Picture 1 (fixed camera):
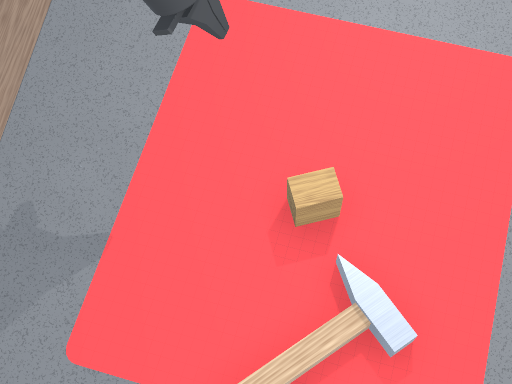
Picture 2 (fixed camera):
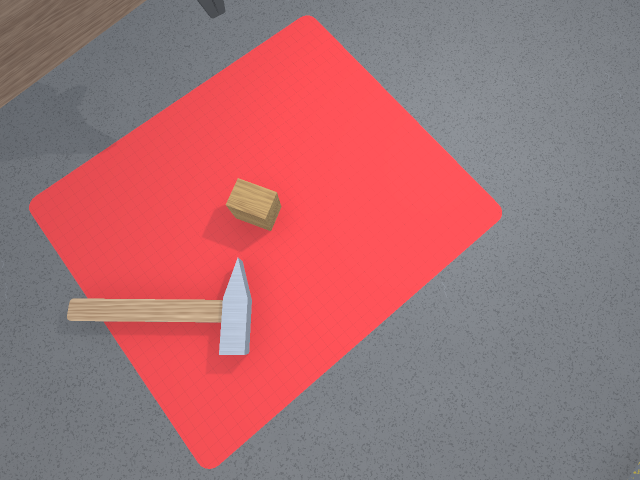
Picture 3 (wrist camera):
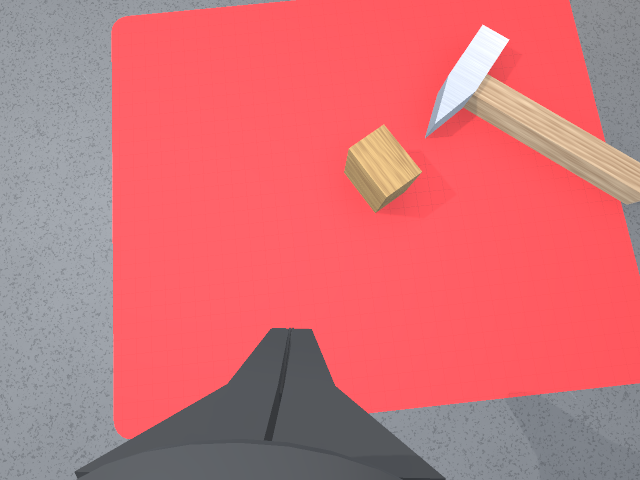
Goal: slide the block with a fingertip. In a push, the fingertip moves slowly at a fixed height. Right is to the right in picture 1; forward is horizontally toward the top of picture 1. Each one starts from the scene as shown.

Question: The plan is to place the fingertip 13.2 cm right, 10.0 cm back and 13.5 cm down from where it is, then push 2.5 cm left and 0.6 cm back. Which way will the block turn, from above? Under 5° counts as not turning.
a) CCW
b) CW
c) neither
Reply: b

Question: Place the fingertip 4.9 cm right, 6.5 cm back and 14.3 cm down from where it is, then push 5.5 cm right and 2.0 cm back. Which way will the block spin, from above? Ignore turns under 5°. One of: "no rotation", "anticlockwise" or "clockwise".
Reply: clockwise

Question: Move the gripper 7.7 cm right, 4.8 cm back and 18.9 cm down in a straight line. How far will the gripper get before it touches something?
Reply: About 19.6 cm

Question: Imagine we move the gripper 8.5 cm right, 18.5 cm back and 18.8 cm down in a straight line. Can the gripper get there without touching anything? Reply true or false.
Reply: false
